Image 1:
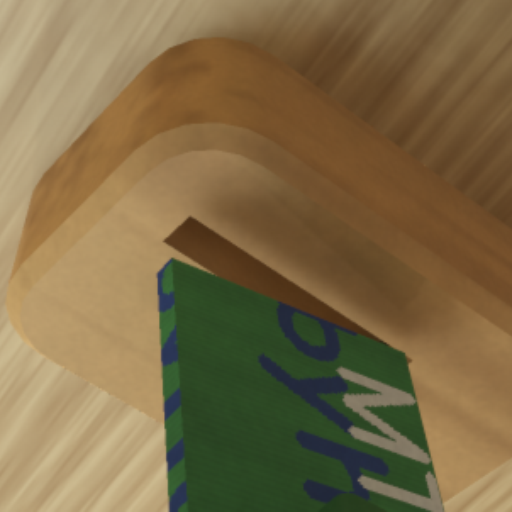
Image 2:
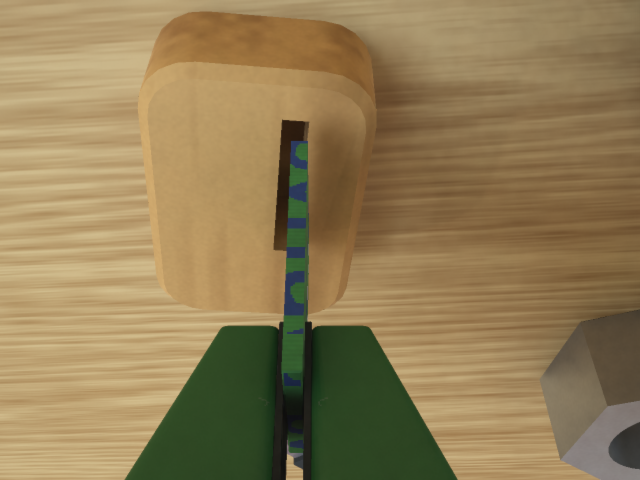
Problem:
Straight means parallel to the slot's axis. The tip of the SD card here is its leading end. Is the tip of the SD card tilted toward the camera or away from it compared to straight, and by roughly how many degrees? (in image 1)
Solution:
Toward the camera, 5°
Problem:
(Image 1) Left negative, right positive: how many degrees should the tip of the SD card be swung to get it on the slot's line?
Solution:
6°
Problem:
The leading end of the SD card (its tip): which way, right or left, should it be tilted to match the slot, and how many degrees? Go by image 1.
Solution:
Right, 6°
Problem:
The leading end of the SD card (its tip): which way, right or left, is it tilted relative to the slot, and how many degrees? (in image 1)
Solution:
Left, 6°
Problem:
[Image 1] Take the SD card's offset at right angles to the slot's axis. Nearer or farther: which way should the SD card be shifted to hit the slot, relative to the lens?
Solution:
Farther
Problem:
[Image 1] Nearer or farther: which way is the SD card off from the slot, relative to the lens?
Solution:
Nearer
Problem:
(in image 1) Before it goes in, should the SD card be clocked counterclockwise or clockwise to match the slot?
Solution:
clockwise
